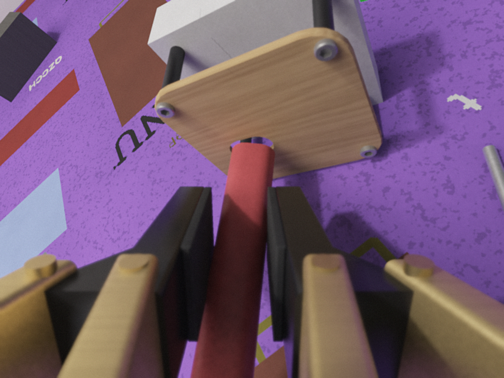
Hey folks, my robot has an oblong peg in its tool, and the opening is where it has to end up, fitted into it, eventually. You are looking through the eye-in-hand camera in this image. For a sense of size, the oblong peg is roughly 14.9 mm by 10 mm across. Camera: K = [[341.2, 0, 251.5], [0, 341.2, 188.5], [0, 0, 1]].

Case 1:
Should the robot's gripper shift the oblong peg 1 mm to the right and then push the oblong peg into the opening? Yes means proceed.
No. That move goes the wrong way. Tilt the oblong peg's back end 4° to the right and 6° away from the viewer, pivoting on its tip. Turn it 29° anticlockwise, as seen from its back end. Move the oblong peg 1 mm to the left. Then slide it straight in.

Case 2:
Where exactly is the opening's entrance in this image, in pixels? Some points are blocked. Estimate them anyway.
(251, 147)

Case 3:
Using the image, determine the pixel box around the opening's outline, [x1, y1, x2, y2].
[229, 136, 273, 158]

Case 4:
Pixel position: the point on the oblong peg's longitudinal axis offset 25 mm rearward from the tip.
(244, 216)

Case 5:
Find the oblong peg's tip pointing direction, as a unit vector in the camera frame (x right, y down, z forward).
[0.11, -0.83, 0.54]

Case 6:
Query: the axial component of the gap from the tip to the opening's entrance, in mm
2

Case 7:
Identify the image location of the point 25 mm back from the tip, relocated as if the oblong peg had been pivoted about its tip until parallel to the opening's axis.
(250, 220)

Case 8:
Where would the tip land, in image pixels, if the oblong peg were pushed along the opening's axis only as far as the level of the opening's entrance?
(253, 147)
